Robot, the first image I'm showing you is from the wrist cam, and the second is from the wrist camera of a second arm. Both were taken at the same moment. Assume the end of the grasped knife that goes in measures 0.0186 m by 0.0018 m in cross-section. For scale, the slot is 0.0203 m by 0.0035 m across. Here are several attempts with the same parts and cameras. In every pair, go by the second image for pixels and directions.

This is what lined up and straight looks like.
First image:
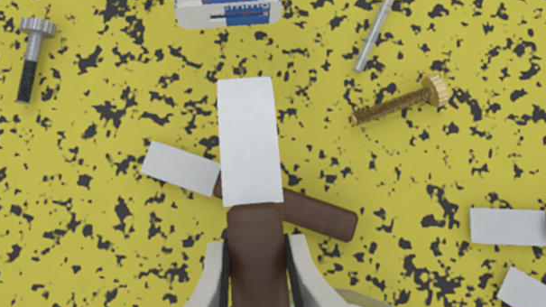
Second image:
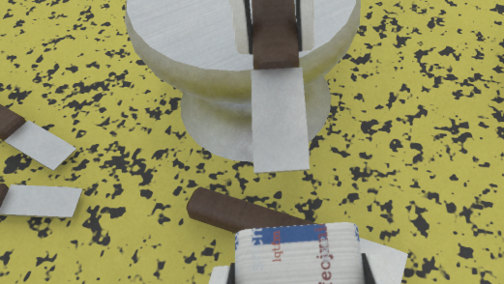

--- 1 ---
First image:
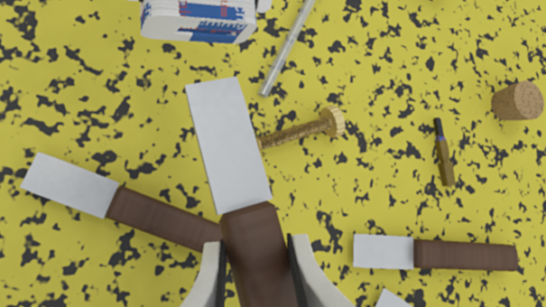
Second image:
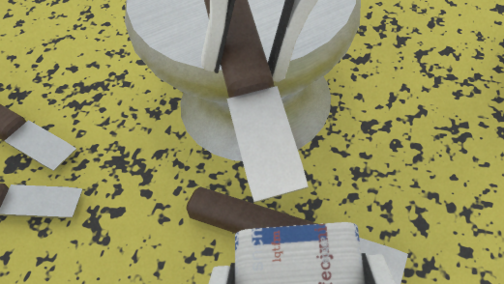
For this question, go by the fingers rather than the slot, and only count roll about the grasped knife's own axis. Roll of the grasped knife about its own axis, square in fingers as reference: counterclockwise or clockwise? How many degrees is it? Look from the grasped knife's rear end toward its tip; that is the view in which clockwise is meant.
clockwise, 22°
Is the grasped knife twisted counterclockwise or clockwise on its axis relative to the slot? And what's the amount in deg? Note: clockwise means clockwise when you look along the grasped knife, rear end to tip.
clockwise, 1°
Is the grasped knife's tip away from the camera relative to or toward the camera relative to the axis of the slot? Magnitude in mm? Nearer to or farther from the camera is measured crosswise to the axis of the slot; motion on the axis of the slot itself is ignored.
away, 2.5 mm
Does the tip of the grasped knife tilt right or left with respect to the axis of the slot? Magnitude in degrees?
right, 12°
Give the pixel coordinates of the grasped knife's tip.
(281, 194)
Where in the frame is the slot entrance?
(285, 239)
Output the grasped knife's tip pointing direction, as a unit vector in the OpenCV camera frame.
[0.28, 0.80, -0.54]
